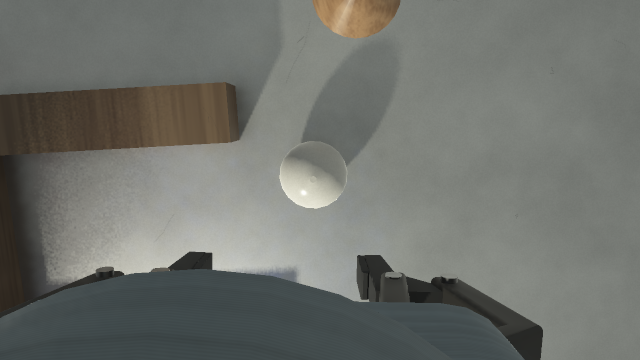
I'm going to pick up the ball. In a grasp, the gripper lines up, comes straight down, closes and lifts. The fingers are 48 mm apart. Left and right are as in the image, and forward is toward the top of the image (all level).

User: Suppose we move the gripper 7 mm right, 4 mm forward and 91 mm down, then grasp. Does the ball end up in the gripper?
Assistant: No.

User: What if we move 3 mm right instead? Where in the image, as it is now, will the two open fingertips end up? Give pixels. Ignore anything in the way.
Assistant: (222, 265) and (366, 267)

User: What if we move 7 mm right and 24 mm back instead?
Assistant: (236, 333) and (376, 335)
